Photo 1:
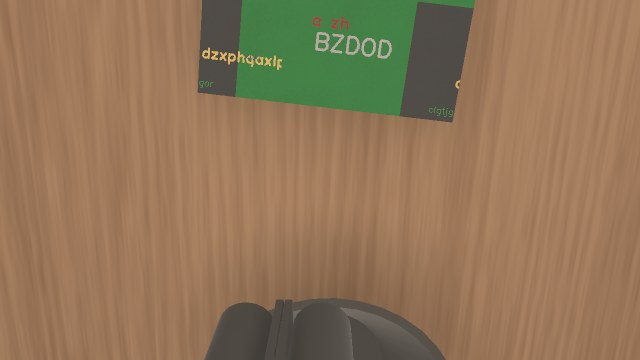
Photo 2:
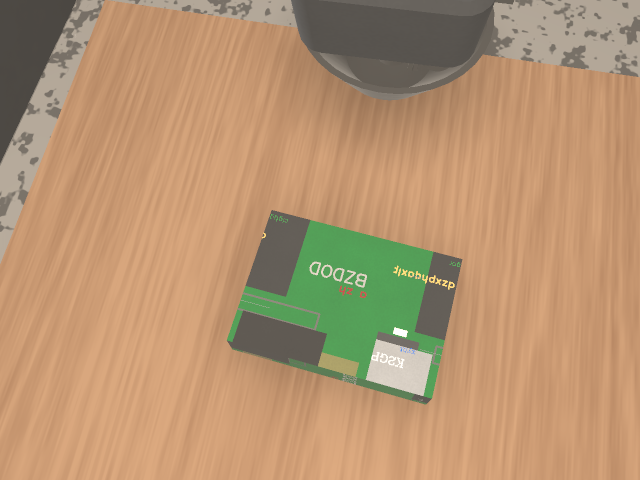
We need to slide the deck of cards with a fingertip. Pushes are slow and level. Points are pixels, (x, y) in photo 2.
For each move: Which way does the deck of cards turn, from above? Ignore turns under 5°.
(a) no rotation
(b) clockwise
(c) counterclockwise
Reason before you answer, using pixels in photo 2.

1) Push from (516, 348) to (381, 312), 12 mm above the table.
Center of mass: (346, 304)
The line of the push goes through the center of mass.
That leaves almost no lever to turn it.
Answer: a
